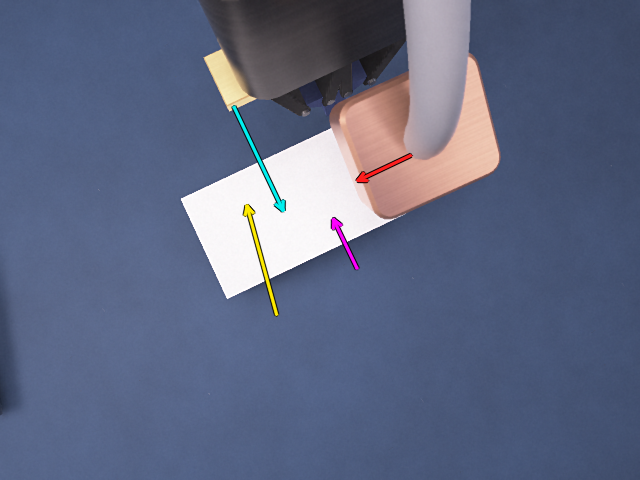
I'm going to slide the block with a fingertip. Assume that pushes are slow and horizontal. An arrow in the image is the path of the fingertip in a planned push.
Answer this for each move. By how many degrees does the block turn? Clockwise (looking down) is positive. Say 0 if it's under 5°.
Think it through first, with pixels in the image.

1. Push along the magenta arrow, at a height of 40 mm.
Center of mass: [297, 210]
Path: [356, 268] to [333, 219]
Looking along the push, its line passes 17 mm right of the center of mass.
Pushing on the right turns it counterclockwise.
Answer: -10
